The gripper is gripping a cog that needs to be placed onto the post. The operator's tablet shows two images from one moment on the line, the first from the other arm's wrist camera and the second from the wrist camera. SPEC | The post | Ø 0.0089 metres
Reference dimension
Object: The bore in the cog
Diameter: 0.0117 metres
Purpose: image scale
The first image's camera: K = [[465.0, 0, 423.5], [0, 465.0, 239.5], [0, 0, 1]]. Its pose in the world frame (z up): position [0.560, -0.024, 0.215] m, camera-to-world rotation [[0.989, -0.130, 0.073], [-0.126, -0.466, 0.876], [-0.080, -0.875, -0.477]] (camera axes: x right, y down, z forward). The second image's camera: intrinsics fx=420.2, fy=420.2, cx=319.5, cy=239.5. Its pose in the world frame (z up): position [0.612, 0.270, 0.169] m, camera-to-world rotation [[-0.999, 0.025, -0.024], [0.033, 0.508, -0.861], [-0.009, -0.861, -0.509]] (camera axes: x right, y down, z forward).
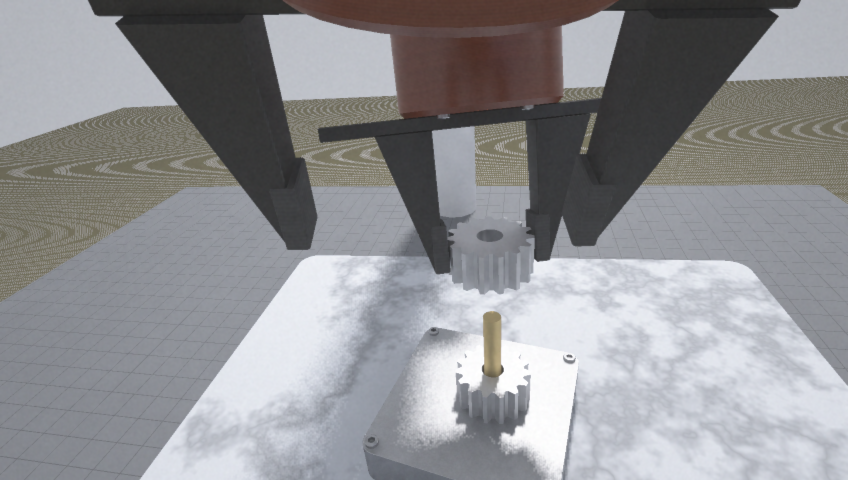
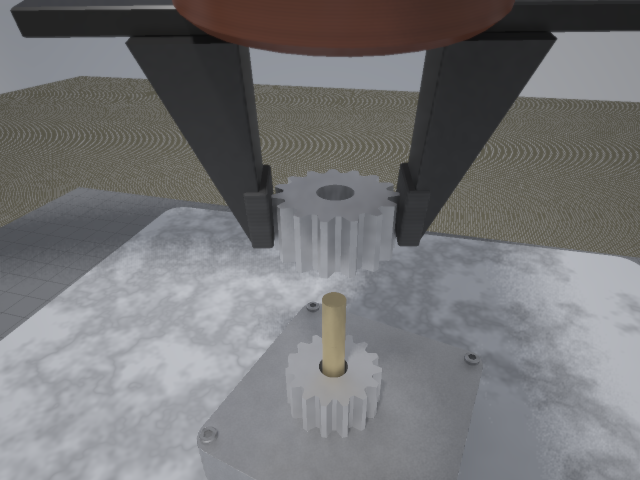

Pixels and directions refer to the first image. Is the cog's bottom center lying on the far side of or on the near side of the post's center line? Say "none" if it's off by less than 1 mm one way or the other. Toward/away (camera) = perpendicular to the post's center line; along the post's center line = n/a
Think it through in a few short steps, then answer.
The first image: bottom at (490, 270), post at (491, 316)
The second image: bottom at (334, 243), post at (334, 299)
Let g be the gap along the axis, d the offset away from the first image's camera, and s the offset to the right in the first image
s ≈ -0.5 mm
In the first image it looks 21.0 mm out along the axis: 0.79 g + 0.62 d = 21.0
In the second image it looks 17.9 mm out along the axis: 0.78 g - 0.61 d + 0.11 s = 17.9
Solving: g = 24.8 mm, d = 2.3 mm
Answer: Far side
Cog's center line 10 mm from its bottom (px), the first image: (490, 251)
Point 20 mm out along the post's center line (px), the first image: (491, 282)
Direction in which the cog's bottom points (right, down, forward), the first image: [0.08, 0.88, 0.48]
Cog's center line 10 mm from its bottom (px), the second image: (335, 216)
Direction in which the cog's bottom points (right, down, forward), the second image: [0.01, 0.86, 0.51]
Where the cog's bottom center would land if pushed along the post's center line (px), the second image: (334, 303)
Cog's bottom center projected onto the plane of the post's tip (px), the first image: (490, 313)
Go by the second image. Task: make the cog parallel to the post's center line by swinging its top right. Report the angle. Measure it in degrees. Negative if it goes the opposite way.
0
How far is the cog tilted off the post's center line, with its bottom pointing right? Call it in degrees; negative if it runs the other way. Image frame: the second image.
0
